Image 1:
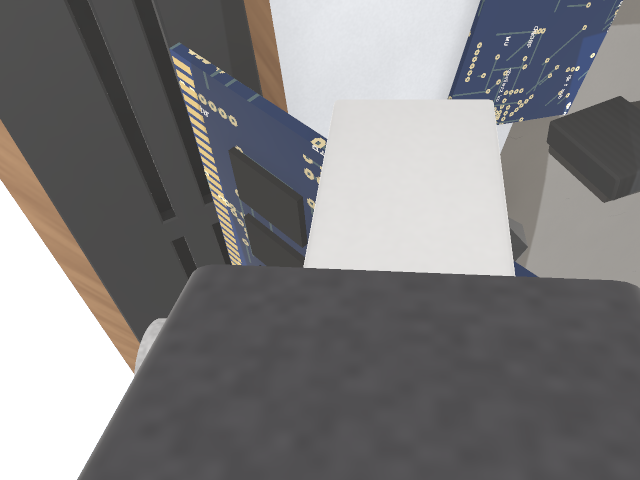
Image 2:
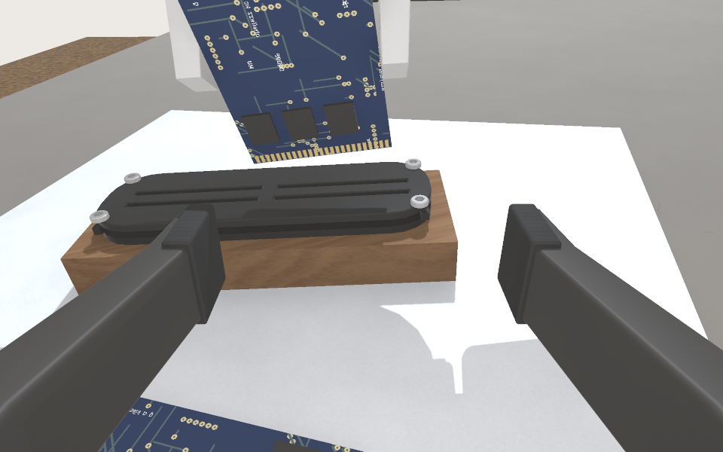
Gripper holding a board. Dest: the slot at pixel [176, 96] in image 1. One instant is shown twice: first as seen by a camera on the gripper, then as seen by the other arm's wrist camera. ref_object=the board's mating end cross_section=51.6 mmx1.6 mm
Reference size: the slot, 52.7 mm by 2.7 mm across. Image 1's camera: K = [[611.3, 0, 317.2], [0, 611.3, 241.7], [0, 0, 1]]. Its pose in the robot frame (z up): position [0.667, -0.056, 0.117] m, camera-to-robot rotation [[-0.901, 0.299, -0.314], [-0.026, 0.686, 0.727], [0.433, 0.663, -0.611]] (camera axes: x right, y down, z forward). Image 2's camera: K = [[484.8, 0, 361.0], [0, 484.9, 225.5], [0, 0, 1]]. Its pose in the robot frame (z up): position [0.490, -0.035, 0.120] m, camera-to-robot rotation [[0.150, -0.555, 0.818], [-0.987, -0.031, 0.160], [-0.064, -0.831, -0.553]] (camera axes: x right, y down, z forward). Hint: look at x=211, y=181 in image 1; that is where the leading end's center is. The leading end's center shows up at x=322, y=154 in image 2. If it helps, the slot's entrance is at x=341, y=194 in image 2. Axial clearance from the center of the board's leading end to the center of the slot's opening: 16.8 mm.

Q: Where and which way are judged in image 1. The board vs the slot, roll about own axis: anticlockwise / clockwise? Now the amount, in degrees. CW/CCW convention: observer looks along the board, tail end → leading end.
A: 0.0°
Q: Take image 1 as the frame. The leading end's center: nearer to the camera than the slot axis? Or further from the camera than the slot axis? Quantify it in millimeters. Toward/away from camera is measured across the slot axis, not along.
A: 5.4 mm further
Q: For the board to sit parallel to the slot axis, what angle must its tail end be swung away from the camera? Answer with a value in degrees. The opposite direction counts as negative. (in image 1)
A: -8.0
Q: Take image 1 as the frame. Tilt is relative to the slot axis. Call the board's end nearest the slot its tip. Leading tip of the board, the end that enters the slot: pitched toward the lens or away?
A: Toward the lens
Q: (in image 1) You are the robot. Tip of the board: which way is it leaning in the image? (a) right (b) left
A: b
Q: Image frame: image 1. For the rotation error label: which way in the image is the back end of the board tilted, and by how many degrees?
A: Right, 18.6°
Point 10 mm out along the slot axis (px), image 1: x=194, y=129
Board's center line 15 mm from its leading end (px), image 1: x=275, y=231
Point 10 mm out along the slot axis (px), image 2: x=338, y=171
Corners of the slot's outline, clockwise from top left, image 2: x=274, y=195, x=409, y=189, x=409, y=192, x=272, y=199
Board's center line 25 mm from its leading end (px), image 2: x=306, y=100
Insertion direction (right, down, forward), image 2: [0.06, 0.83, 0.55]
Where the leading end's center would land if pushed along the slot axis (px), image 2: x=326, y=193
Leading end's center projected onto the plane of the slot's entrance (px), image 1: x=180, y=124
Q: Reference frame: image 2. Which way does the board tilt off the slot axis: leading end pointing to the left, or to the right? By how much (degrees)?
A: 6.9° right
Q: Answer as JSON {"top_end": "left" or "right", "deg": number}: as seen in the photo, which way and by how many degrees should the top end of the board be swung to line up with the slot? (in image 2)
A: {"top_end": "right", "deg": 6.9}
